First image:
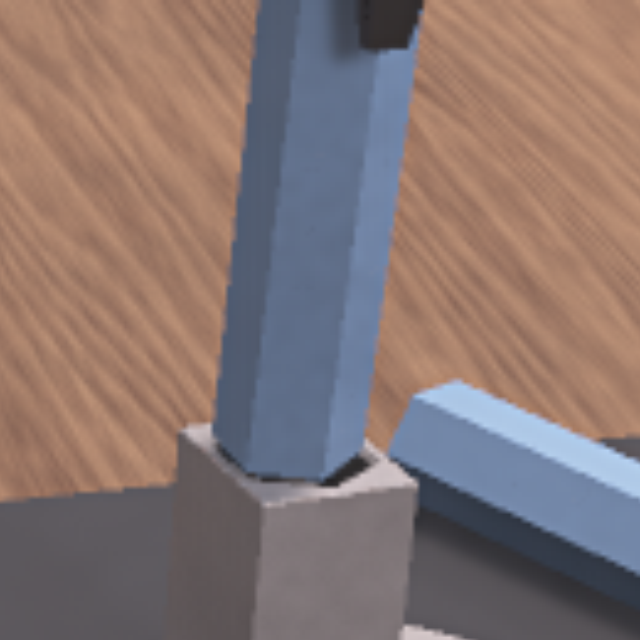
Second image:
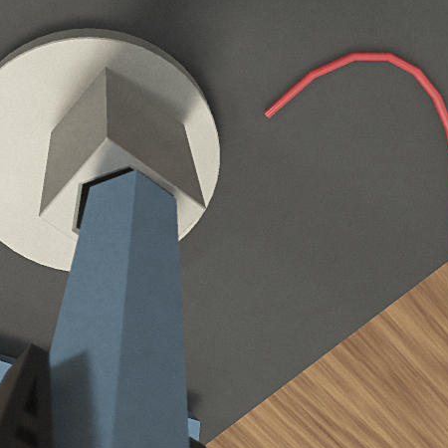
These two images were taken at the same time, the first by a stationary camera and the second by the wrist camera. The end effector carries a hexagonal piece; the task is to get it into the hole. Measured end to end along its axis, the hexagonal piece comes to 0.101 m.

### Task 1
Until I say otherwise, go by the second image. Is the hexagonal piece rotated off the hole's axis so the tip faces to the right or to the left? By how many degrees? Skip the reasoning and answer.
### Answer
right, 4°

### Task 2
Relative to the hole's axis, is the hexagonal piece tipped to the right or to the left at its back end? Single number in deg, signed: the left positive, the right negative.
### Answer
4

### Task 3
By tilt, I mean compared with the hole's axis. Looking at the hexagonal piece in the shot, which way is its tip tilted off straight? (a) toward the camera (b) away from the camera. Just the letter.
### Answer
b

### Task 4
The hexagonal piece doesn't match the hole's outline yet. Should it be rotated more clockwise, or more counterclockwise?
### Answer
It should be rotated more clockwise.

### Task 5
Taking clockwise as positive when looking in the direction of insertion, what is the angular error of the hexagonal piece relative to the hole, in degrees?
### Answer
-2°
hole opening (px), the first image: x=297, y=454
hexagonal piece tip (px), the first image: x=287, y=441
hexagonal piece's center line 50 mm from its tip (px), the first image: x=321, y=161
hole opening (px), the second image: x=122, y=213
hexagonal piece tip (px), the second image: x=130, y=216
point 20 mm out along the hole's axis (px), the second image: x=124, y=258
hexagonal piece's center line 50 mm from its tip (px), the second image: x=119, y=329
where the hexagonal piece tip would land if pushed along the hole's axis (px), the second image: x=129, y=212
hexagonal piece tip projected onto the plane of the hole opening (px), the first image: x=286, y=451

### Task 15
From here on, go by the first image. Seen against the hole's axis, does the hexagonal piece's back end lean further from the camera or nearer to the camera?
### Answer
nearer

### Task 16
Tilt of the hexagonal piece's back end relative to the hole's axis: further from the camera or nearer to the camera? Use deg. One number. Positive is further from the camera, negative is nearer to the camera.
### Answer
-8
